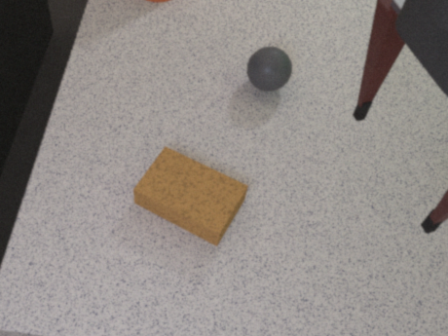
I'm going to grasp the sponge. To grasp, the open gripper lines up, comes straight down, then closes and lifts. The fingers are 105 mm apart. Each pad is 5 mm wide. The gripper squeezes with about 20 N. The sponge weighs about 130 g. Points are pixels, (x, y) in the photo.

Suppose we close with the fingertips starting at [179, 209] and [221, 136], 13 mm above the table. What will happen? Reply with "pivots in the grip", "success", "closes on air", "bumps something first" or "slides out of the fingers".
bumps something first
